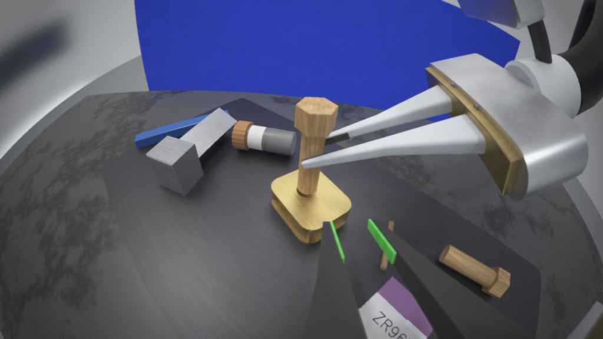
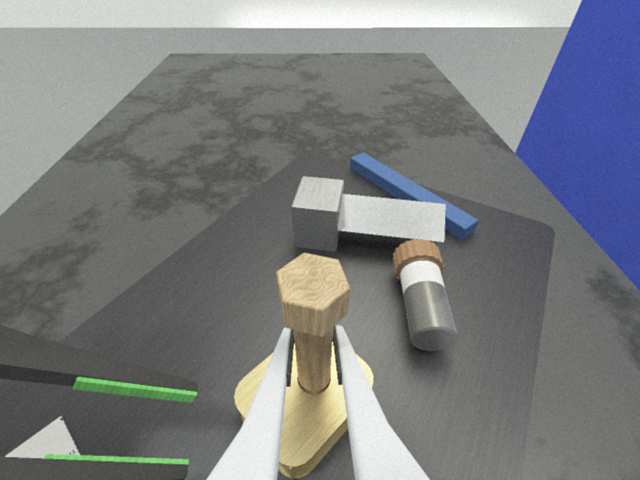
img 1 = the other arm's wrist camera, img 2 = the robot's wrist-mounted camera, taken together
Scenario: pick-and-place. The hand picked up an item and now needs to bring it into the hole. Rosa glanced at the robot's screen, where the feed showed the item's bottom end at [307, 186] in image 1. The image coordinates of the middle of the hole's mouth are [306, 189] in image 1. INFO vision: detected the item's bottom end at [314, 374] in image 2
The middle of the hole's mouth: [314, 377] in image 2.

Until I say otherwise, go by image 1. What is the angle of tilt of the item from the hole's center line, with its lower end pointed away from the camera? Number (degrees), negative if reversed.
0
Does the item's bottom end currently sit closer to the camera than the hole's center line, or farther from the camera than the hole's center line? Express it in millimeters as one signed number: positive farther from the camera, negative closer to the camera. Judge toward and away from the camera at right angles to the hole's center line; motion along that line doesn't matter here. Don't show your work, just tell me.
0
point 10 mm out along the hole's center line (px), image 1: [307, 181]
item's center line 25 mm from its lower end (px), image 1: [310, 163]
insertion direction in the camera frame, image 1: [-0.07, 0.74, 0.67]
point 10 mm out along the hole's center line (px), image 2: [314, 367]
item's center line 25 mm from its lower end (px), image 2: [313, 348]
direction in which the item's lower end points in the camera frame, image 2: [0.00, 0.74, 0.68]
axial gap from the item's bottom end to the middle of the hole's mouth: 3 mm
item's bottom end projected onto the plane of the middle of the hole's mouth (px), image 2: [314, 377]
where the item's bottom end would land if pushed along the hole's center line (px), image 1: [306, 189]
